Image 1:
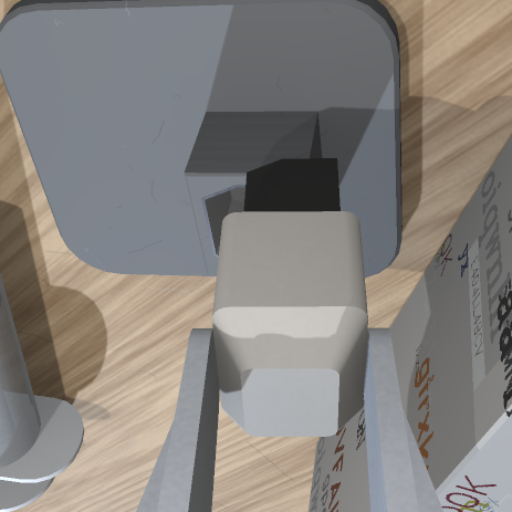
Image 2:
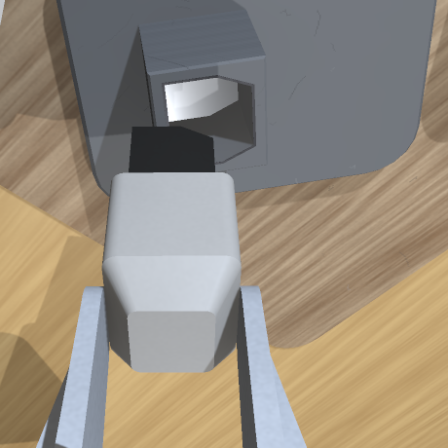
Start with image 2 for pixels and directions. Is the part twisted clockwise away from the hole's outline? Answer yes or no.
Yes

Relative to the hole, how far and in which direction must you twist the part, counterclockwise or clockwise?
Twist it 5° counterclockwise.

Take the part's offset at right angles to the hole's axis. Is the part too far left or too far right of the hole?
left

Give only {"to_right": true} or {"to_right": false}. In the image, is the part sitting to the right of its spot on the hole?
{"to_right": false}

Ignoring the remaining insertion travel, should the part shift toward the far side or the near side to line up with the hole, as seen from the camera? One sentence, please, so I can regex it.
It should shift toward the near side.

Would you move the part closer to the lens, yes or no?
Yes

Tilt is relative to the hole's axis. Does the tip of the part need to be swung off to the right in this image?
No.

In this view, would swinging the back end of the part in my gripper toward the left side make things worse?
Yes

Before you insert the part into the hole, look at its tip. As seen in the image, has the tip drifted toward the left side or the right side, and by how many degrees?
The right side, 7 degrees
